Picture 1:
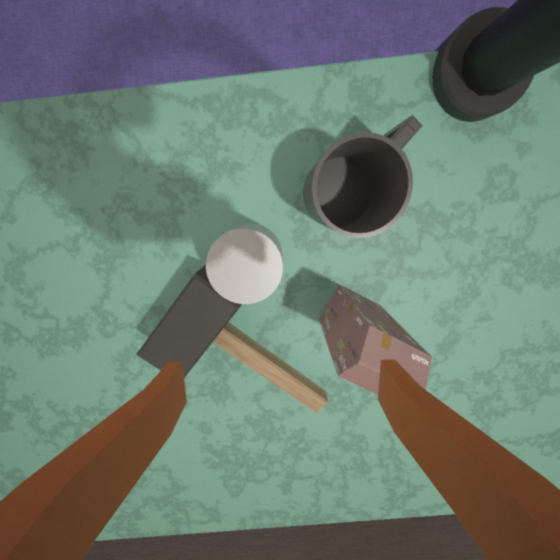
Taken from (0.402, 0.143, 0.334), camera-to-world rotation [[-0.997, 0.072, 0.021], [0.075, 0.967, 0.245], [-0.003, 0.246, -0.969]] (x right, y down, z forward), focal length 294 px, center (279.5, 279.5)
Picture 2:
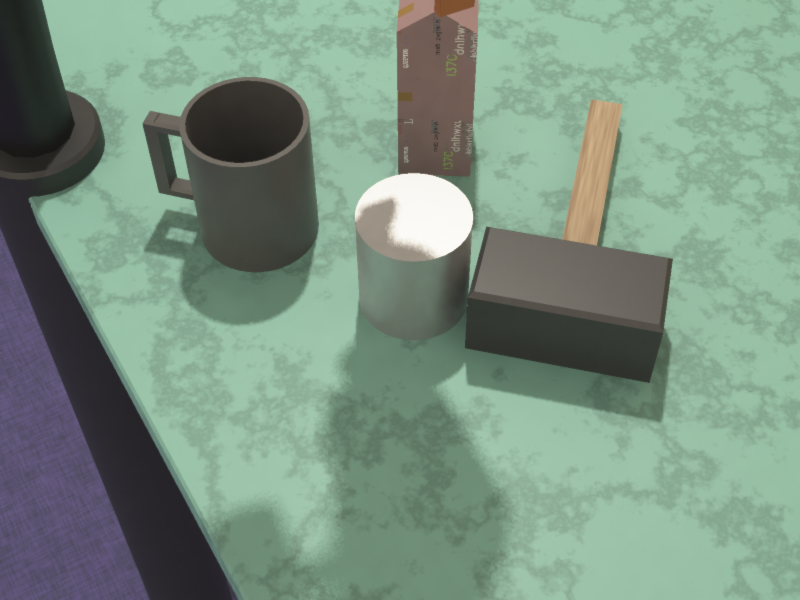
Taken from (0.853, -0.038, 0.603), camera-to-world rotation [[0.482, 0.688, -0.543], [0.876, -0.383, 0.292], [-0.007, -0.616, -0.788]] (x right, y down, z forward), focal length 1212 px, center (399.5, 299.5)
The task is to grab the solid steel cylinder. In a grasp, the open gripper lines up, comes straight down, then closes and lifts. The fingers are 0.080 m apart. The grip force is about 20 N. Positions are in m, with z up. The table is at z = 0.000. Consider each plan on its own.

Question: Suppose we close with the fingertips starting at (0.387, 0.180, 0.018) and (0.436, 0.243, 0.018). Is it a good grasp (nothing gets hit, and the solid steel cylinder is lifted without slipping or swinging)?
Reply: No

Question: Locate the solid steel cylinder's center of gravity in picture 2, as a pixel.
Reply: (413, 257)

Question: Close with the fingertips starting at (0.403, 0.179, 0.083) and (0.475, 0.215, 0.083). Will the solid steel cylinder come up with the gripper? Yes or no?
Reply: No
